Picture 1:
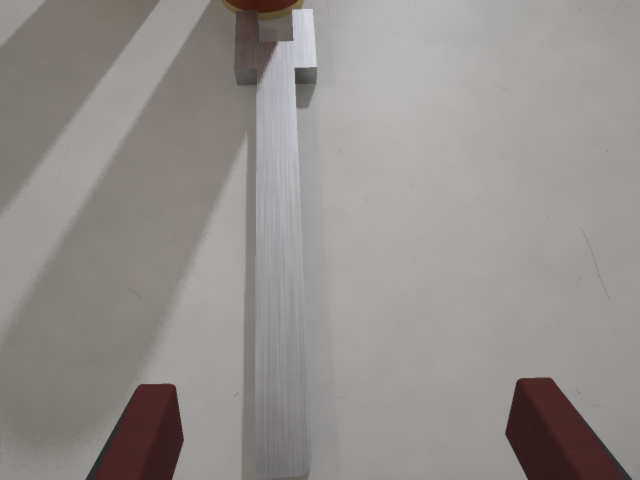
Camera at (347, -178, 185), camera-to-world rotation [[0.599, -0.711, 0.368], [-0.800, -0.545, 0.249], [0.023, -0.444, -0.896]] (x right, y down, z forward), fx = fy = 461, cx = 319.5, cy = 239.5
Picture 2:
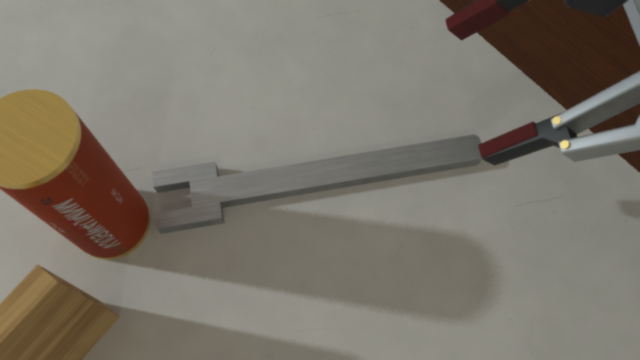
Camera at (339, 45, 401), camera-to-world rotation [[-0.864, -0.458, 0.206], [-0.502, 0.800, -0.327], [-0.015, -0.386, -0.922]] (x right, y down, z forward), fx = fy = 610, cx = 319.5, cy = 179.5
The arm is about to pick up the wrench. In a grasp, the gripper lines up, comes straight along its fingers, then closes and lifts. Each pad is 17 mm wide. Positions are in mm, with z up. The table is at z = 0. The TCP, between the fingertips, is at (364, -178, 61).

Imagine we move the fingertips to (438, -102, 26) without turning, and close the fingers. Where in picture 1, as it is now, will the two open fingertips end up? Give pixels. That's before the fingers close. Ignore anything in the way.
(195, 155) and (394, 155)

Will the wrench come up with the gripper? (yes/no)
no
